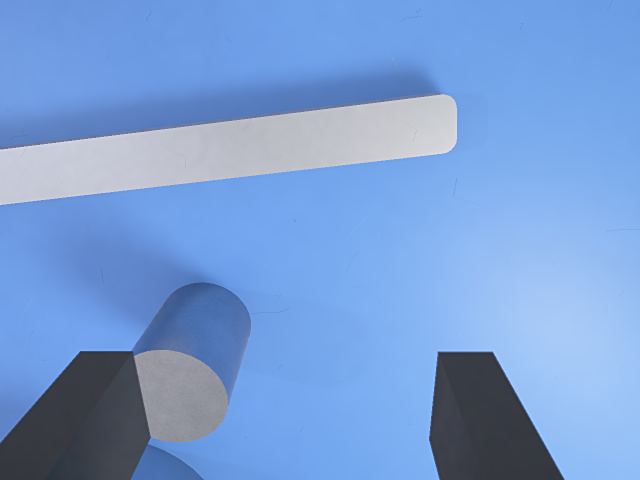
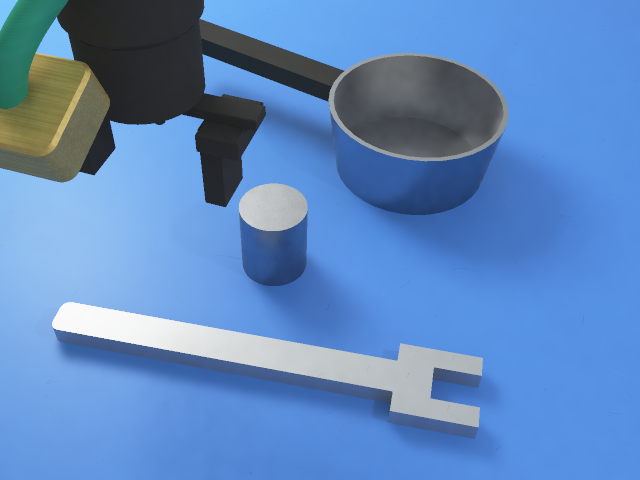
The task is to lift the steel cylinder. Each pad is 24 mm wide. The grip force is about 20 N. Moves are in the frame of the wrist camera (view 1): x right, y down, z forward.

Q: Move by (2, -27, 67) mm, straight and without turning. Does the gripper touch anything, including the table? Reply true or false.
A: false

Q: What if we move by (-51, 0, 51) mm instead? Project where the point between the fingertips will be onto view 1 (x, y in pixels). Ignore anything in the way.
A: (148, 338)

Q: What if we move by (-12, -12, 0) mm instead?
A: (230, 335)

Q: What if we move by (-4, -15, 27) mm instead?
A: (279, 305)
